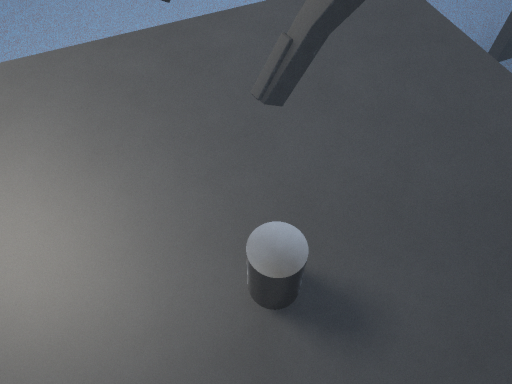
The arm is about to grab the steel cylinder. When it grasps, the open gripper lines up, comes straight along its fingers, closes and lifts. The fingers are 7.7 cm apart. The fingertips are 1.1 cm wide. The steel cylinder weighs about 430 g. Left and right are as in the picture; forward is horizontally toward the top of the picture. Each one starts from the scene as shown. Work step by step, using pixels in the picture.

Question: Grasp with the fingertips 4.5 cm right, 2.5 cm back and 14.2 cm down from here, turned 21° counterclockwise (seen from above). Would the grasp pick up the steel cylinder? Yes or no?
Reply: Open fingertips: (243, 225) and (345, 283)
Their height above the table: 2.1 cm
Way in: clear.
The fingers overlap it by 0.9 cm from their tips.
They meet a corner or a slope.
That's too steep for friction to hold.
Answer: No

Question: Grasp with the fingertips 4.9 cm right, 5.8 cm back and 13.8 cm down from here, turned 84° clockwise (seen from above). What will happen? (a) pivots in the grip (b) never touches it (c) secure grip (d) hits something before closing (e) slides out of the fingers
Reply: Open fingertips: (255, 344) and (343, 260)
Their height above the table: 2.5 cm
Way in: clear.
Between the pads: nothing. They close 0.4 cm to the side of it.
Answer: b

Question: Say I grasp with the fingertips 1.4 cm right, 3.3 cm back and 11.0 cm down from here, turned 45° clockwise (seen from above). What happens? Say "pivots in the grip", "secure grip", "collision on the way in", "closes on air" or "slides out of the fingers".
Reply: Open fingertips: (233, 306) and (253, 188)
Their height above the table: 5.3 cm
Way in: clear.
The fingers overlap it by 0.5 cm from their tips.
They meet a corner or a slope.
That's too steep for friction to hold.
Answer: slides out of the fingers

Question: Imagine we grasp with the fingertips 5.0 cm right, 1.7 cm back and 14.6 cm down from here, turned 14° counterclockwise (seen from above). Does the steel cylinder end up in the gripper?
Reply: Open fingertips: (254, 213) and (346, 278)
Their height above the table: 1.8 cm
Way in: clear.
Between the pads: nothing. They close 0.6 cm to the side of it.
Answer: No

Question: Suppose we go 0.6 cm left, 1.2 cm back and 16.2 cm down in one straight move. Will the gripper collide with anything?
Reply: Path of the gripper's tip: (204, 41) to (219, 247)
Height above the table: 16.3 cm to 0.2 cm
After 10.7 cm, a finger hits the steel cylinder at (261, 246).
Answer: Yes.
